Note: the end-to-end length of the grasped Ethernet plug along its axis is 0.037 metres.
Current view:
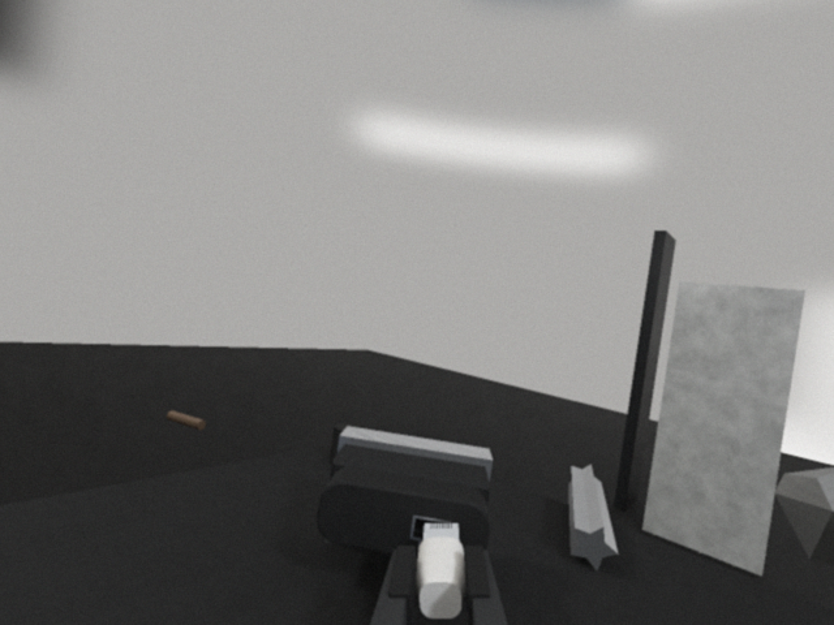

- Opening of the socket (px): x=430, y=530
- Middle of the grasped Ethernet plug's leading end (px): x=441, y=532
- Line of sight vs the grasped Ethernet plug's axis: 27°
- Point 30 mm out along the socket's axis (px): x=427, y=579
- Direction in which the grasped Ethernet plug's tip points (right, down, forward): [0.06, -0.02, 1.00]
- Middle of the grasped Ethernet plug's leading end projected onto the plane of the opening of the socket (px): x=441, y=530
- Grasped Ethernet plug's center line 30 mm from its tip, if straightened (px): x=441, y=582

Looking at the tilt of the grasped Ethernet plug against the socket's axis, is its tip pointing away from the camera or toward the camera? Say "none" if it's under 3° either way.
none

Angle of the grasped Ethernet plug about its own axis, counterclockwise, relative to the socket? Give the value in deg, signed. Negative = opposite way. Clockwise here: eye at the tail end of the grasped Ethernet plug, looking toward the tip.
10

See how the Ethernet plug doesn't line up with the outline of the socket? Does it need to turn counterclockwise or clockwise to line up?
clockwise
